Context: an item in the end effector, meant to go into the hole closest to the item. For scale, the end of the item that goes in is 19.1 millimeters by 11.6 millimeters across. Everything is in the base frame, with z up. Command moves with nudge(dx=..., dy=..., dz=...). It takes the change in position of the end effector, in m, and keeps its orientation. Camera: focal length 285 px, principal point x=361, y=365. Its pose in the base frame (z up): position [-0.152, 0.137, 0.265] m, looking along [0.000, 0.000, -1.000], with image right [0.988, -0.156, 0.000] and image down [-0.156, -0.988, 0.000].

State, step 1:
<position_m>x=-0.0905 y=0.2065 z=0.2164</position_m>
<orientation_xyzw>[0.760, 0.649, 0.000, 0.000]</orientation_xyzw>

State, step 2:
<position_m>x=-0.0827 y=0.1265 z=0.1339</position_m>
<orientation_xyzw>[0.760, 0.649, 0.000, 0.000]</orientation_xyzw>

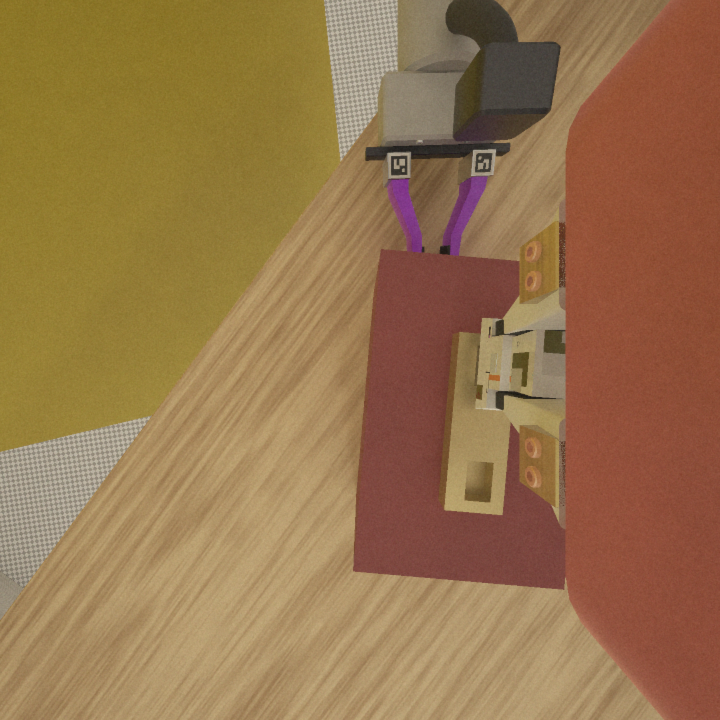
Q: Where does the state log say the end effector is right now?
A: x=-0.0827 y=0.1265 z=0.1339
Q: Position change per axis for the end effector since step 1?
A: x=0.0078 y=-0.0800 z=-0.0825
